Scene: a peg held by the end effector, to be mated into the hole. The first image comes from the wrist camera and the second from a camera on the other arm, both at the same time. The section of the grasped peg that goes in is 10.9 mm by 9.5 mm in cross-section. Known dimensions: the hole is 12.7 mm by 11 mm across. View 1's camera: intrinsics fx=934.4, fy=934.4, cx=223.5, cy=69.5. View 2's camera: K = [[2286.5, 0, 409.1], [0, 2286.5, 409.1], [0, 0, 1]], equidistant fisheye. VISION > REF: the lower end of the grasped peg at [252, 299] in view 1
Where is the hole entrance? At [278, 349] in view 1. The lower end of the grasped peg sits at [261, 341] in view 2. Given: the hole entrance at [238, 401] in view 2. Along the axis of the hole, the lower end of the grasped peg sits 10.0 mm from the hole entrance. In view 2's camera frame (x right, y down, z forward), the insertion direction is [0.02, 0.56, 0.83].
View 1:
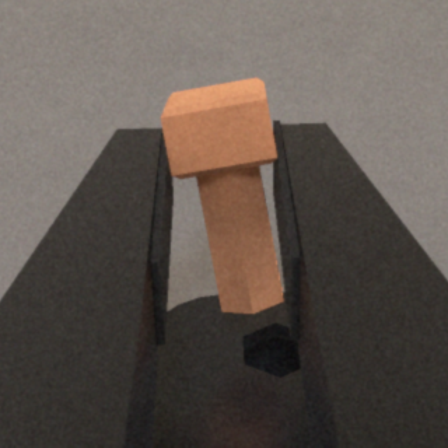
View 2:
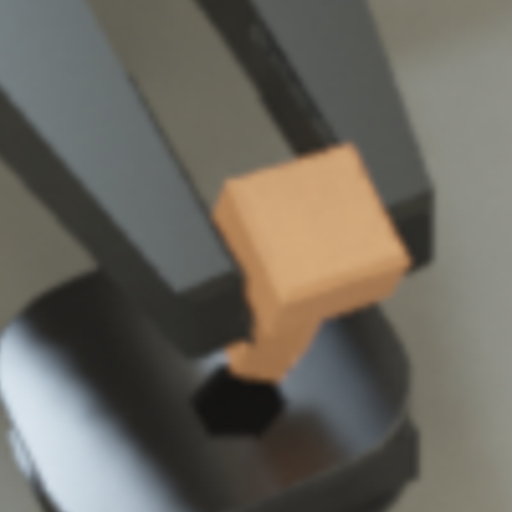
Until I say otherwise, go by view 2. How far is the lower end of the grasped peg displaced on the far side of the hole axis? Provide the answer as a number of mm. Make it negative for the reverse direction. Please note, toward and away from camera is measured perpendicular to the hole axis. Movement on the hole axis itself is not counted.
+1.2
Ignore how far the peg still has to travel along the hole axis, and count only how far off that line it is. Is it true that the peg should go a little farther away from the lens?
No
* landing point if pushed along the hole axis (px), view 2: [267, 389]
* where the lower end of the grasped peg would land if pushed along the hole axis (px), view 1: [253, 350]
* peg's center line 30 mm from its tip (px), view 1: [217, 111]
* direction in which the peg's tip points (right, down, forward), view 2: [-0.25, 0.38, 0.89]
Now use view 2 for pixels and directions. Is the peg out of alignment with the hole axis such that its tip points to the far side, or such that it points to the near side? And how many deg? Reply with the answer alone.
far side, 13°
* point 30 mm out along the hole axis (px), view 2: [217, 251]
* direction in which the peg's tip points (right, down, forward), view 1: [0.18, 0.97, 0.14]
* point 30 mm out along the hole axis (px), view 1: [277, 188]
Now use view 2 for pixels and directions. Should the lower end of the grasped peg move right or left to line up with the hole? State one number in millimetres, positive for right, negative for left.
-3.7
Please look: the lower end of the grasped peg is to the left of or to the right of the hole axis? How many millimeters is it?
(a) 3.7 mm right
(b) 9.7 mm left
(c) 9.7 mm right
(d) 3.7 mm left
a
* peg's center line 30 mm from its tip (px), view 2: [313, 231]
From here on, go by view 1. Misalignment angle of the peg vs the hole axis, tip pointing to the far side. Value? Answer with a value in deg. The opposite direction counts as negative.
-16
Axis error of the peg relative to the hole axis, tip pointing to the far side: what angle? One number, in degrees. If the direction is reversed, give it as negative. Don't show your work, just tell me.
-16
